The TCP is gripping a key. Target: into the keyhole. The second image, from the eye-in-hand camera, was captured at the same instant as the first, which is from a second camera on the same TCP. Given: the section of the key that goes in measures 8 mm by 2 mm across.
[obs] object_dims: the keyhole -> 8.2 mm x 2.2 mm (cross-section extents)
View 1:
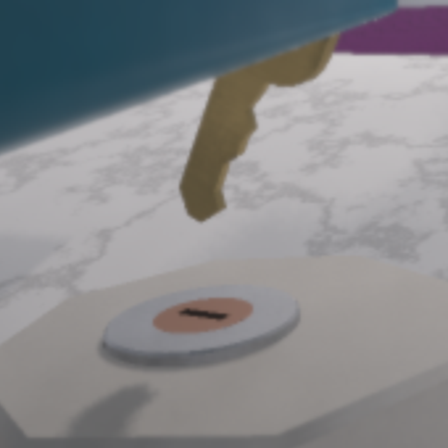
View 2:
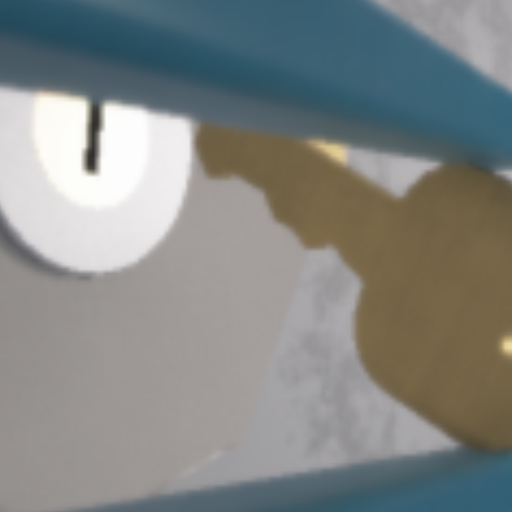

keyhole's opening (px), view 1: (203, 314)
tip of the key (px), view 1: (198, 217)
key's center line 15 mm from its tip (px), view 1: (231, 122)
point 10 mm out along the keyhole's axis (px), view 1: (199, 243)
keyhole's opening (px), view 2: (93, 132)
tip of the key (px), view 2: (205, 131)
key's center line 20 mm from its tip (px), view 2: (363, 232)
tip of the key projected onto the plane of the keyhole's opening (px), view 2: (87, 137)
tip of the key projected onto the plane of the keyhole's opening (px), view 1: (204, 316)
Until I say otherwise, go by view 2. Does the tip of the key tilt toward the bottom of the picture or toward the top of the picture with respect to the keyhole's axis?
up
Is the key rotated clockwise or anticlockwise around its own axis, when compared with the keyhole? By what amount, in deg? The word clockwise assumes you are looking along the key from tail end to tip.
anticlockwise, 5.9°
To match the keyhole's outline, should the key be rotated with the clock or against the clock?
with
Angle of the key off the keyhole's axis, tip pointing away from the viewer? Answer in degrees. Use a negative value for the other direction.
+8.5
